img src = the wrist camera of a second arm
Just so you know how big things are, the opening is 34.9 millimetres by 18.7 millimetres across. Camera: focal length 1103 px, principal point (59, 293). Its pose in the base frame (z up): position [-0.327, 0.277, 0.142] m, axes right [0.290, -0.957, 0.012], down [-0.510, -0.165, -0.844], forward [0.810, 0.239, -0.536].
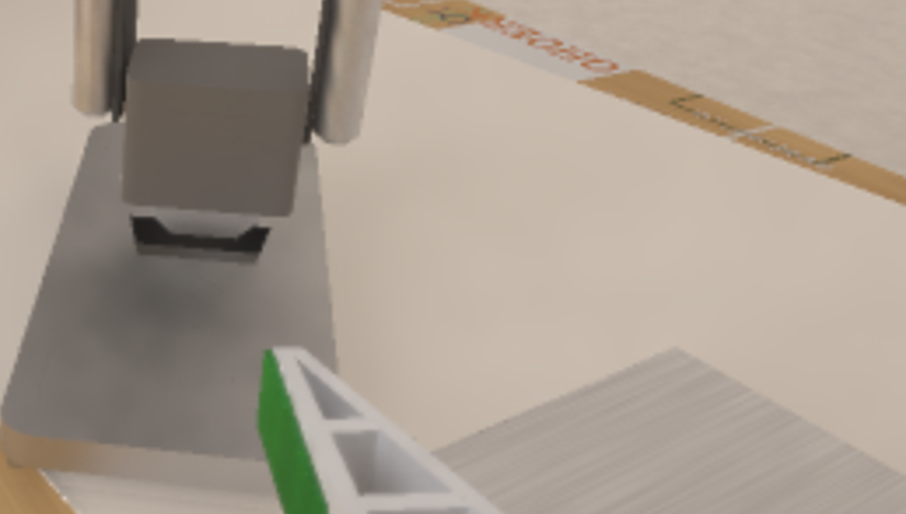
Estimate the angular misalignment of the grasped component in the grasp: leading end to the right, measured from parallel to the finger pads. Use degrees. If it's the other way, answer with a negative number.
0

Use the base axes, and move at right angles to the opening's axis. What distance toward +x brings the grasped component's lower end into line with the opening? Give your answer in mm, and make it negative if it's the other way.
-0.2

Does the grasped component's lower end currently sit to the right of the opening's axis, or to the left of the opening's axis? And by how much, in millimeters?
Right, 1.1 mm

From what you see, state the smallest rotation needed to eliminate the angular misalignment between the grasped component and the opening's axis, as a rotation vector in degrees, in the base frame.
[0, 0, 0]

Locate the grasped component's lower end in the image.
(203, 226)

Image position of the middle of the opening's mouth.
(198, 239)

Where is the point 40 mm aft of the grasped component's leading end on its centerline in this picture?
(218, 66)

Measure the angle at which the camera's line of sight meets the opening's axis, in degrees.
61 degrees

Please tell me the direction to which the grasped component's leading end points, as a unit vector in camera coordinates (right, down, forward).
[-0.01, 0.84, 0.54]

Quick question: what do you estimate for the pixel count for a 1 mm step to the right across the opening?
4.2

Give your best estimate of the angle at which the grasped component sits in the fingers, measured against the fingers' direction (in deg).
0 degrees

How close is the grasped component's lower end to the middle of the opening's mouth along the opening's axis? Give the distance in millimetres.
3.8 mm

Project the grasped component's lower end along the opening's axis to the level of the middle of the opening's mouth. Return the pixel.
(202, 240)

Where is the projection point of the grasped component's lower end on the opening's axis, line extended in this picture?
(199, 226)
